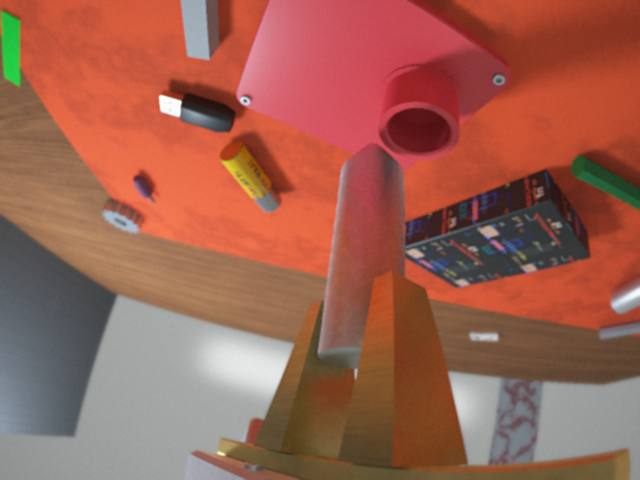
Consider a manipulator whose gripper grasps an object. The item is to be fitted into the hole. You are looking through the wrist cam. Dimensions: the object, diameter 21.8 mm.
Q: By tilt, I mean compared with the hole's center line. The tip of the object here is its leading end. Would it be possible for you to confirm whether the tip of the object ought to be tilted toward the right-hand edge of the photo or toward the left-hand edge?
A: It ought to be tilted toward the right-hand edge.
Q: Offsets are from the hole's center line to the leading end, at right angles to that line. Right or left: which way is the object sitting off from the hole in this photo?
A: left
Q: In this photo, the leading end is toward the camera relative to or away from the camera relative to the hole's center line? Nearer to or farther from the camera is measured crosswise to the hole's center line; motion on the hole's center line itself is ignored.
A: Away
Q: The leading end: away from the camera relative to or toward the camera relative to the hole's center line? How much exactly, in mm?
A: Away, 11.6 mm
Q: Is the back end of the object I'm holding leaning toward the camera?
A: Yes.
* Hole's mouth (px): [418, 133]
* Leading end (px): [373, 150]
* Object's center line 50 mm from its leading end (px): [367, 268]
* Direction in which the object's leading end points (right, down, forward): [0.12, -0.83, 0.54]
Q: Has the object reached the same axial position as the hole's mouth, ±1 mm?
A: Yes
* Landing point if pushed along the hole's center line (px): [373, 148]
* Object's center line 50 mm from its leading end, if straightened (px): [348, 274]
